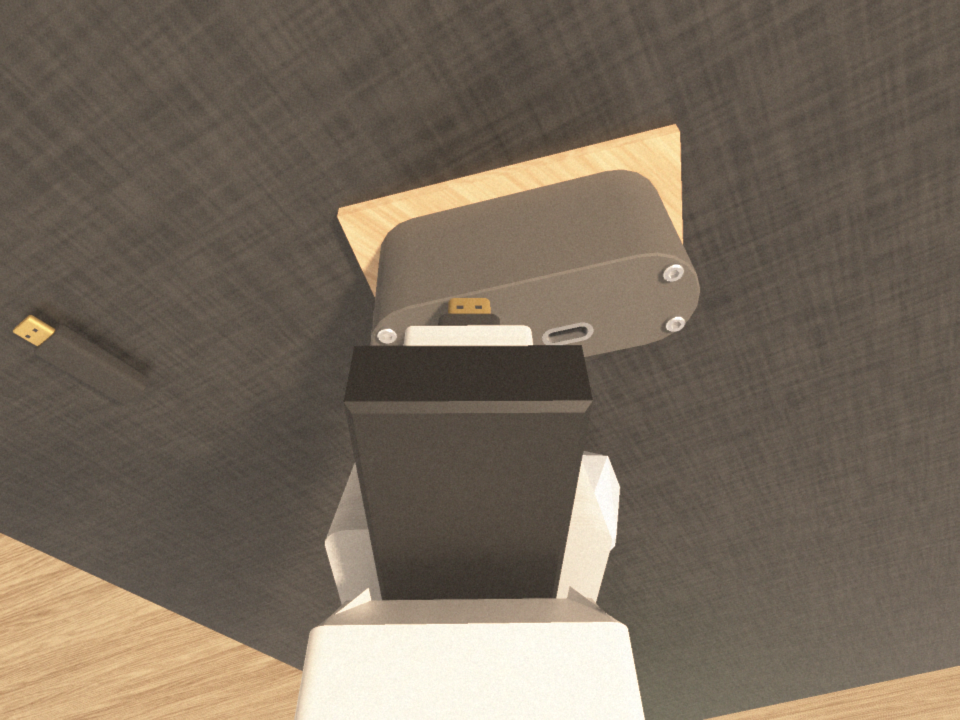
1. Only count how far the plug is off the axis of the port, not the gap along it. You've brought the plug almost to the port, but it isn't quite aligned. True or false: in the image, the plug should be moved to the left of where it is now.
False
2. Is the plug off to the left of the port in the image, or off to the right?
It's off to the left.
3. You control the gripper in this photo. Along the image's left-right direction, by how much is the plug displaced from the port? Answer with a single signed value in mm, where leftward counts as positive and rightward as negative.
+19.2 mm
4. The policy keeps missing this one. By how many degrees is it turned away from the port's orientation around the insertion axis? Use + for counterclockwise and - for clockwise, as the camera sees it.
-14°
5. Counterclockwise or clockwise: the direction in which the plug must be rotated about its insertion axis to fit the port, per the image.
counterclockwise
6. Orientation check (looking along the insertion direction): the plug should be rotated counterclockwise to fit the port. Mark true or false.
True
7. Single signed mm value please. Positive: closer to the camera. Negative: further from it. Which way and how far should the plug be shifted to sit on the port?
-14.6
